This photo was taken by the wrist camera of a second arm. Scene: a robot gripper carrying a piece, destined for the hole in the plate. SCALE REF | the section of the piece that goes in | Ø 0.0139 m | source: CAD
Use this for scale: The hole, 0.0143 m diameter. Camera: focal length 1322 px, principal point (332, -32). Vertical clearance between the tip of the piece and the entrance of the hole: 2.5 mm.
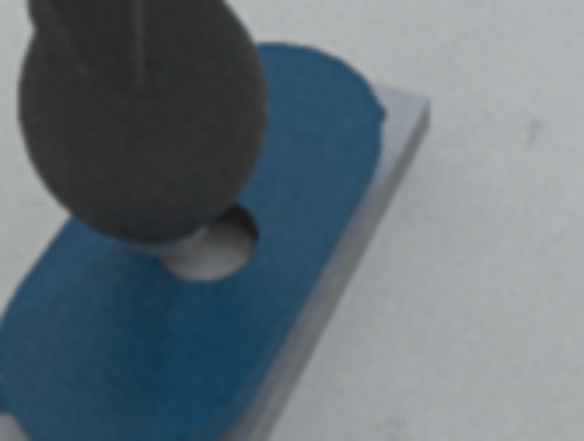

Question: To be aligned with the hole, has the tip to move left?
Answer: No
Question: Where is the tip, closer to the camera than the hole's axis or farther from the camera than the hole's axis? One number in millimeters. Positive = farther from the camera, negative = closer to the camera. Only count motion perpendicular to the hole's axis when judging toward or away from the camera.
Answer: 2
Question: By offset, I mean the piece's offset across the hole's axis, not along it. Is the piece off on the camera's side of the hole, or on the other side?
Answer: the other side
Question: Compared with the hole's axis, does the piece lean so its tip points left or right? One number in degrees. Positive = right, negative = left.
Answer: -1
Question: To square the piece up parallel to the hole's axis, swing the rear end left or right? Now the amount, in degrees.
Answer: Left, 1°
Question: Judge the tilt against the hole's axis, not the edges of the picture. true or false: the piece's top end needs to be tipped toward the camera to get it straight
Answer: false
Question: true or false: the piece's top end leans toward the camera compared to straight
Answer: true
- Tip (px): (164, 224)
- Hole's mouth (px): (205, 237)
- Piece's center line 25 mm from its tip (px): (145, 110)
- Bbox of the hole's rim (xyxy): [155, 197, 256, 278]
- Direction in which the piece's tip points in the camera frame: [0.01, 0.71, 0.70]
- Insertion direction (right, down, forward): [0.04, 0.77, 0.64]
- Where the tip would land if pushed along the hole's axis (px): (166, 235)
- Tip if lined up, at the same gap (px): (204, 225)
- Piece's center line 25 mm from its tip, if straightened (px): (142, 97)
